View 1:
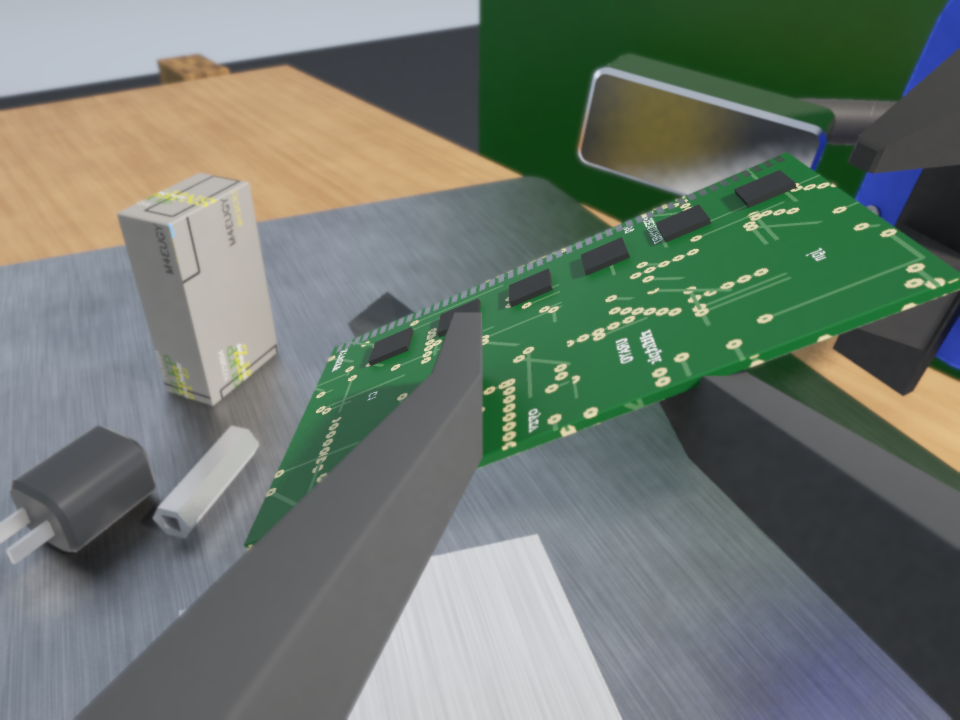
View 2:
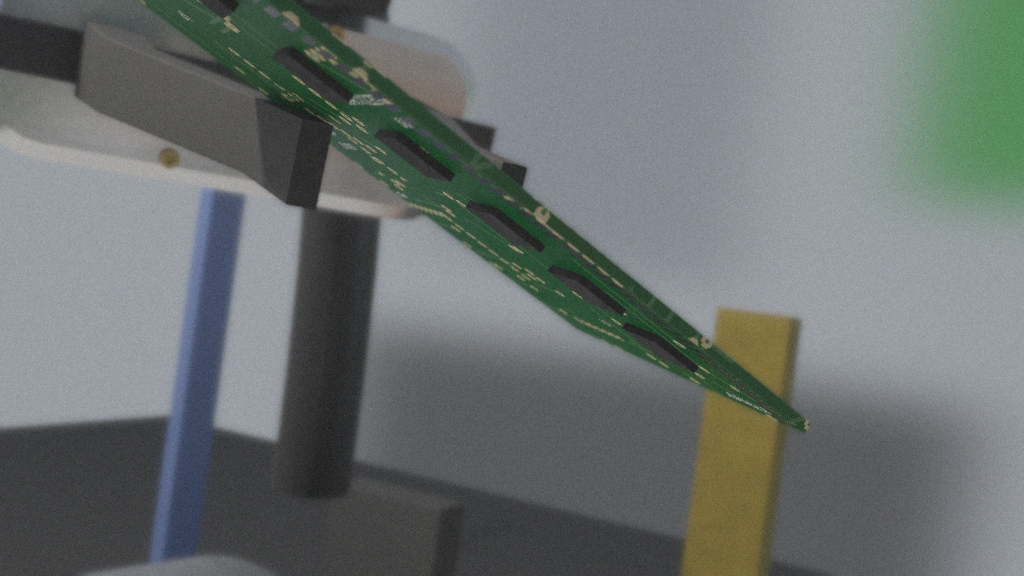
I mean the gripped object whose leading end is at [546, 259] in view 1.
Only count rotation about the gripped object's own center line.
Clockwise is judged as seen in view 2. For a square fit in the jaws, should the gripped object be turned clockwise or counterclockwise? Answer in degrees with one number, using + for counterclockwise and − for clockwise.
25
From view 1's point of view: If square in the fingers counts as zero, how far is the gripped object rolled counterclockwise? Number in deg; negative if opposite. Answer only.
25
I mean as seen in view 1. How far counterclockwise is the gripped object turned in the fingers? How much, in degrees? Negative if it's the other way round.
25
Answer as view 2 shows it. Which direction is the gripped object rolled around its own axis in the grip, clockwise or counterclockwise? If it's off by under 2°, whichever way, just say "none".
Clockwise
